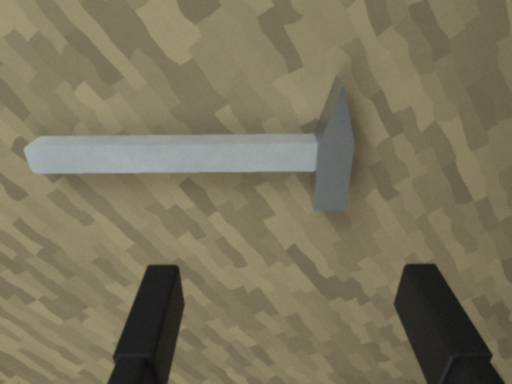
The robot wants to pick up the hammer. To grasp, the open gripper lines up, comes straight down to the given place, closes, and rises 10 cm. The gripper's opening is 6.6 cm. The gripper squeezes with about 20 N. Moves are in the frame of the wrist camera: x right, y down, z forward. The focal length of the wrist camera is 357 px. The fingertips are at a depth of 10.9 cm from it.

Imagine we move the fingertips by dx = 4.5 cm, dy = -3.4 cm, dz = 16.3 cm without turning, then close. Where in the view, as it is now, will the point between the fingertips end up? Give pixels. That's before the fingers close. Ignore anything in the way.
(328, 184)

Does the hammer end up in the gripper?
Yes
